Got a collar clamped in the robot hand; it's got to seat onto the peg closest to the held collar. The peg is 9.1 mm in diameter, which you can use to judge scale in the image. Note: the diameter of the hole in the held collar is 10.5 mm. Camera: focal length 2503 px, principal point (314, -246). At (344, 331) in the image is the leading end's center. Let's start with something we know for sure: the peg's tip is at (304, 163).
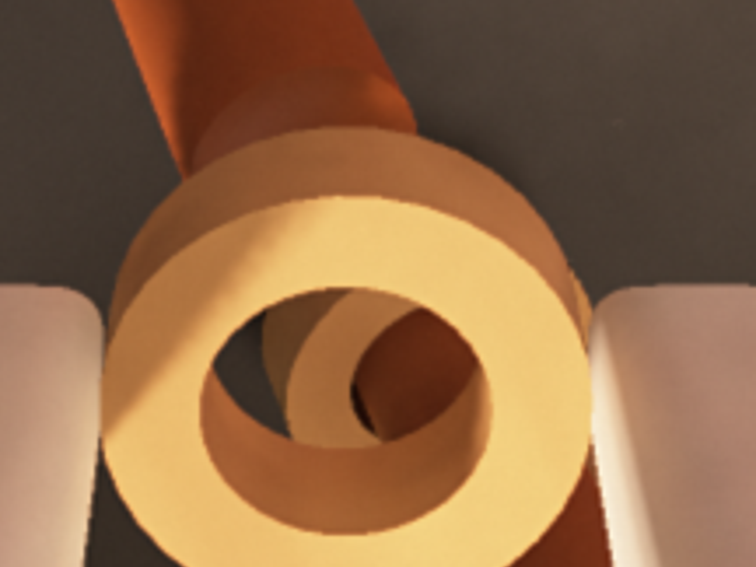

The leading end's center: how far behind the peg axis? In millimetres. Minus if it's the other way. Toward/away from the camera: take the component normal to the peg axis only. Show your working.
Leading end at (344, 331), peg at (304, 163)
Gap along the axis ≈ 4.8 mm
Pushed straight on, it lands at (309, 250)
Its miss has a component of 80.8 px away from the viewer
Scale that way ≈ 19.31 px/mm
Offset = 80.8 / 19.31 = 4.2 mm
Answer: 4.2
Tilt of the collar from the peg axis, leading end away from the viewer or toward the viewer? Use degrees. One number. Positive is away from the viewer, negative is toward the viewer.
14
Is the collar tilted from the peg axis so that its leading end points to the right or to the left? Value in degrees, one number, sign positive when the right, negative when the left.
12
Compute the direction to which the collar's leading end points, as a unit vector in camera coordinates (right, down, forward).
[0.00, -0.34, 0.94]
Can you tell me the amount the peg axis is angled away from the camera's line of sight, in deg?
41 deg
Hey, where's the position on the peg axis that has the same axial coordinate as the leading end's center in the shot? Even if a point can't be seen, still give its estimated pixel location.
(340, 242)
